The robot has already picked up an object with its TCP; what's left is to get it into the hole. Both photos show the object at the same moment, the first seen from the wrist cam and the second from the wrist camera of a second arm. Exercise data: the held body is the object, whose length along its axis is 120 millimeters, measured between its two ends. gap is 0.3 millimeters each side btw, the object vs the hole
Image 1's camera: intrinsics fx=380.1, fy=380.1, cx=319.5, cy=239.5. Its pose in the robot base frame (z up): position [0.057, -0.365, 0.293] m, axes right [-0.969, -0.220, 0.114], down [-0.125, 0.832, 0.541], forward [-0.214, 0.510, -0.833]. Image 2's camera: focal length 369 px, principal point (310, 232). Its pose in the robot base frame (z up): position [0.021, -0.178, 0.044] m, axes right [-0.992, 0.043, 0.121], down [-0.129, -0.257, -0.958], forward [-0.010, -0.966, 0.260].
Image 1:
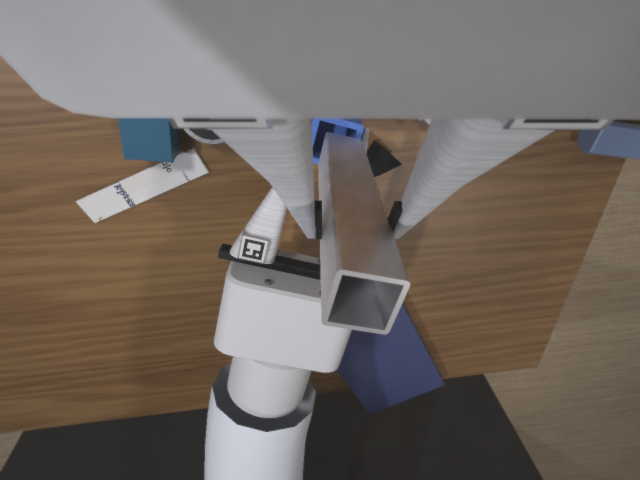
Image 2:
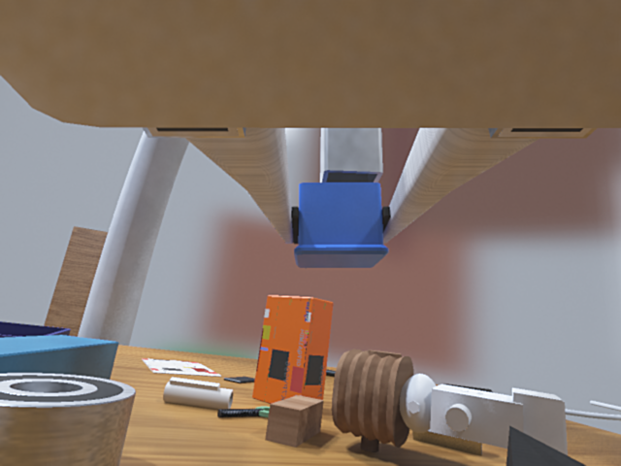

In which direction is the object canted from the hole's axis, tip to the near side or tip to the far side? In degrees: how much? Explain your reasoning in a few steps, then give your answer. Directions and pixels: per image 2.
Tip at (349, 182)
20 mm back along its center line: (349, 132)
If it were straight, that would be at (348, 132)
The difference has a component of 0.2 px to the far side
At about 1.36 px/mm, that's 0.2 / 1.36 = 0.1 mm
Its back end leans asin(0.1 / 20) = 0° that way
So: 0°
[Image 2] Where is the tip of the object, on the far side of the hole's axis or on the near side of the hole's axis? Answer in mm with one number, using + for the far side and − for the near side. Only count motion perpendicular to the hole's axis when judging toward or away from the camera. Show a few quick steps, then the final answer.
Image 2: tip at (349, 182), hole at (336, 196)
Image 1: tip at (339, 153), hole at (333, 143)
Let g be the gap along the axis, d the offset away from image 2's camera, and s the offset to the right in image 2
s ≈ 4.7 mm
In image 2 it looks 4.9 mm out along the axis: 0.94 g - 0.34 d + 0.01 s = 4.9
In image 1 it looks 5.4 mm out along the axis: 0.31 g - 0.86 d + 0.4 s = 5.4
Solving: g = 4.2 mm, d = -2.6 mm
So: -2.6
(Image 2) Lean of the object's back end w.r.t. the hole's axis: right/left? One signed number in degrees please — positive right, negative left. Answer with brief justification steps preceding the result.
Tip at (349, 182)
20 mm back along its center line: (349, 132)
If it were straight, that would be at (348, 132)
The difference has a component of 1.2 px right
At about 2.7 px/mm, that's 1.2 / 2.7 = 0.4 mm
Its back end leans asin(0.4 / 20) = 1° that way, so its tip points left
So: +1
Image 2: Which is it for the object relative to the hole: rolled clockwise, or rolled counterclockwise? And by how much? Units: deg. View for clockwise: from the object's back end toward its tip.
2° counterclockwise
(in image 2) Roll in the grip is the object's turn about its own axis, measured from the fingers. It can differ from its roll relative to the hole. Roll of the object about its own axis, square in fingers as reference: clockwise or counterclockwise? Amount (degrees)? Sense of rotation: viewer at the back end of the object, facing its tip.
13° clockwise
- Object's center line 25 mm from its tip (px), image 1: (342, 171)
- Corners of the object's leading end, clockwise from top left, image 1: (325, 131), (362, 139), (352, 174), (317, 166)
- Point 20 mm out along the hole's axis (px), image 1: (334, 156)
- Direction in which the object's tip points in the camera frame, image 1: [-0.01, -0.53, 0.85]
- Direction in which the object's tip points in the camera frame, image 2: [-0.02, 0.97, -0.25]
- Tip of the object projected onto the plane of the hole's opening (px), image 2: (349, 193)
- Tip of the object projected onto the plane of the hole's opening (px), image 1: (339, 150)
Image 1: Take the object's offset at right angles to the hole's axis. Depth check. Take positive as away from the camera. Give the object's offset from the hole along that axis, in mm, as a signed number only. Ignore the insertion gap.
+4.4
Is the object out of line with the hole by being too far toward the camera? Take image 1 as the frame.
No
